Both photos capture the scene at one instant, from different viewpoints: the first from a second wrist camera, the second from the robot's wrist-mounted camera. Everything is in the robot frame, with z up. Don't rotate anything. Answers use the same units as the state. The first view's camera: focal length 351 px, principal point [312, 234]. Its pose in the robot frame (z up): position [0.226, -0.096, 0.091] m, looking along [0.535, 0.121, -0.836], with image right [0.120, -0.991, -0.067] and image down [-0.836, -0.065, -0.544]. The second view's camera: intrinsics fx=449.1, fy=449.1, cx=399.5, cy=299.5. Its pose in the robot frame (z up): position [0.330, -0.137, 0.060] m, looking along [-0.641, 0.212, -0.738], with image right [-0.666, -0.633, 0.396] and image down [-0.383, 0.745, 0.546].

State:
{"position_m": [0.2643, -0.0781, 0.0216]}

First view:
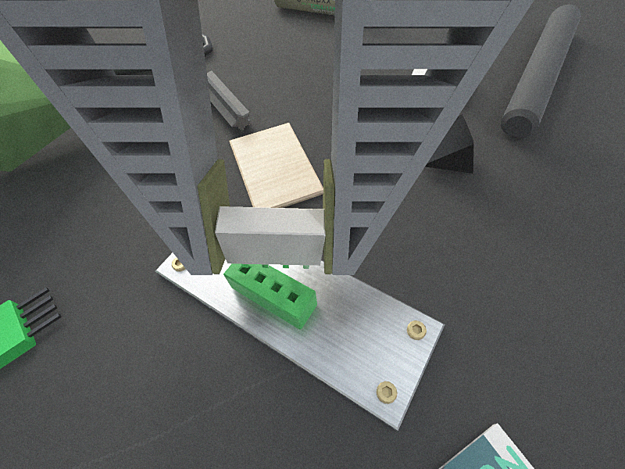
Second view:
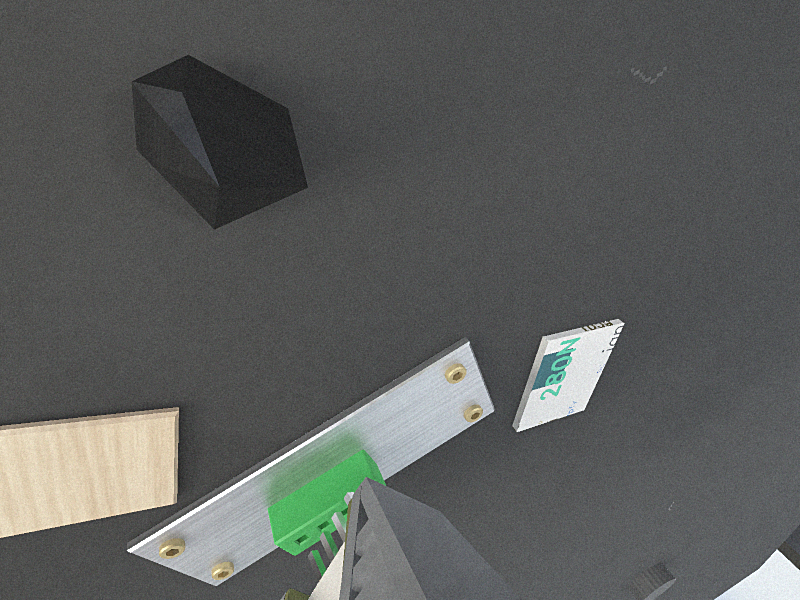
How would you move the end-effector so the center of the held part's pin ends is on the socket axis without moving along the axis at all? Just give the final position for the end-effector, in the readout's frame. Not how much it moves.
[0.2607, -0.0763, 0.0216]
